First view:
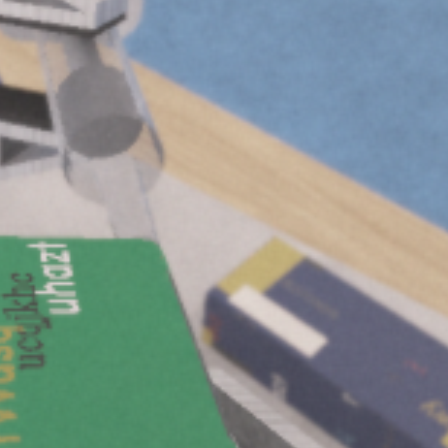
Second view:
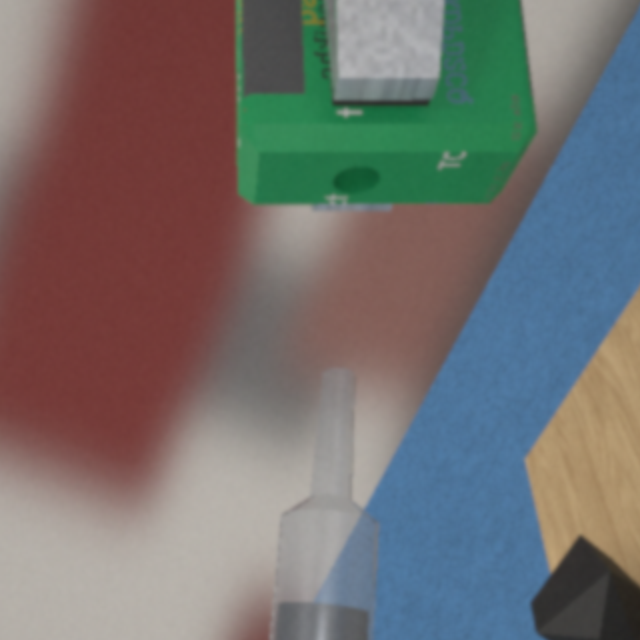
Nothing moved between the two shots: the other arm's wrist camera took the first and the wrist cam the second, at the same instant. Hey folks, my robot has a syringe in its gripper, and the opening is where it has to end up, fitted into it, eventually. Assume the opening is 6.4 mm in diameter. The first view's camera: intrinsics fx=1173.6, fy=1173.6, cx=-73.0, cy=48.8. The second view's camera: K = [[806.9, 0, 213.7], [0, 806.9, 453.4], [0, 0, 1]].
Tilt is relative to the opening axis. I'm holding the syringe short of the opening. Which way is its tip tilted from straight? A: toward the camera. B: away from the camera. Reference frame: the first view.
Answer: B

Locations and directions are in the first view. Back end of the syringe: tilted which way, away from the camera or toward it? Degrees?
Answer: Toward the camera, 6°
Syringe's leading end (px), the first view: [140, 252]
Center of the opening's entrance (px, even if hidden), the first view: [60, 385]
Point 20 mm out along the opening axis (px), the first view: [44, 283]
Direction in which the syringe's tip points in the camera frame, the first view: [-0.01, 0.39, -0.92]
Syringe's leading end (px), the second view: [339, 373]
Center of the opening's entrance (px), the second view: [356, 180]
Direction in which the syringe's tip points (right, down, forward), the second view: [0.11, -0.96, 0.28]
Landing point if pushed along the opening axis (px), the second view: [332, 223]
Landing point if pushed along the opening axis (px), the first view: [179, 371]
